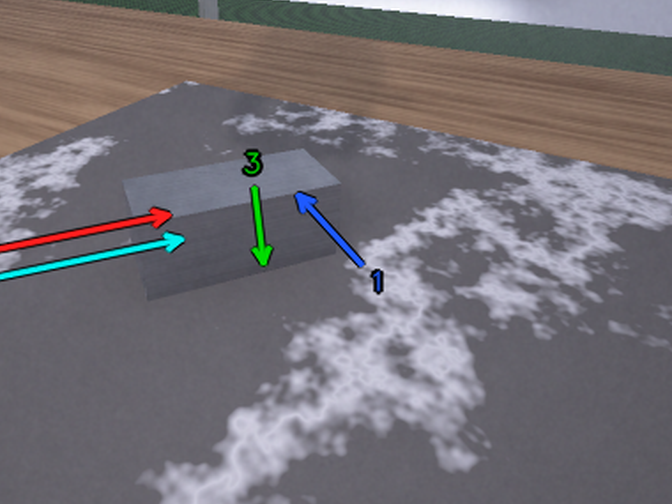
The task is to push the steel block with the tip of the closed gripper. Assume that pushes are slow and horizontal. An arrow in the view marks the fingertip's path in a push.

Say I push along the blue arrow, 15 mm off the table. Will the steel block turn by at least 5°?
Yes.
